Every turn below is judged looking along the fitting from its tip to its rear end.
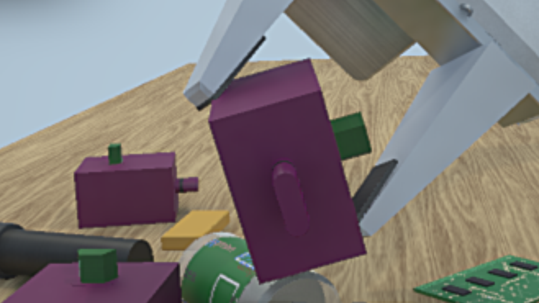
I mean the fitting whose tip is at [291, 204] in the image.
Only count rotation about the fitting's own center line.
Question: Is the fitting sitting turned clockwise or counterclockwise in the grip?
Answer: Clockwise

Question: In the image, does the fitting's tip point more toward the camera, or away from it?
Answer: Toward

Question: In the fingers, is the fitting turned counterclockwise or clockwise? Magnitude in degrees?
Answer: Clockwise, 31 deg
